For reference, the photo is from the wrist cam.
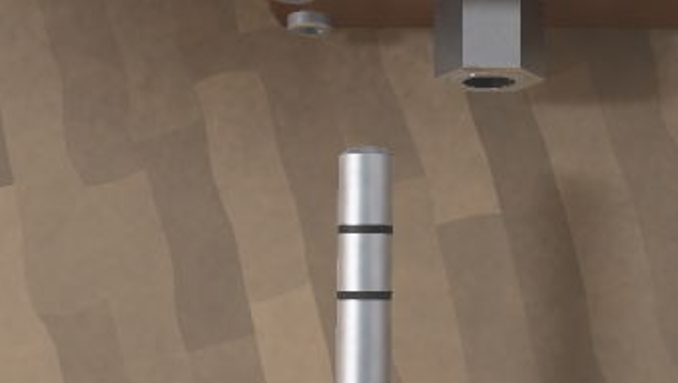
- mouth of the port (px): [489, 82]
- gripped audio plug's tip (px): [366, 149]
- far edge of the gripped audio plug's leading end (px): [367, 151]
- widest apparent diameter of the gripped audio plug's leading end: 38 px
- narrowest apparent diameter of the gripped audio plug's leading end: 6 px
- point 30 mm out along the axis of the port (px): [488, 317]
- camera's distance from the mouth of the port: 12.2 cm
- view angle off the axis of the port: 77 degrees
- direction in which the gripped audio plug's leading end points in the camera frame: [0.01, -1.00, 0.08]
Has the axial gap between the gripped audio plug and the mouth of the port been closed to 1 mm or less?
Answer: no
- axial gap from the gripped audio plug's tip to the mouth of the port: 10.4 mm
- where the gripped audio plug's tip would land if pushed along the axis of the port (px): [367, 61]
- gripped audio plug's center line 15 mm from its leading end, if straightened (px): [364, 278]
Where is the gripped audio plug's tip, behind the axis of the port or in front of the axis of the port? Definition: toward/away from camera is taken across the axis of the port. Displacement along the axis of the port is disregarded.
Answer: in front
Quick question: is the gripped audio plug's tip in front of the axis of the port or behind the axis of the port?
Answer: in front
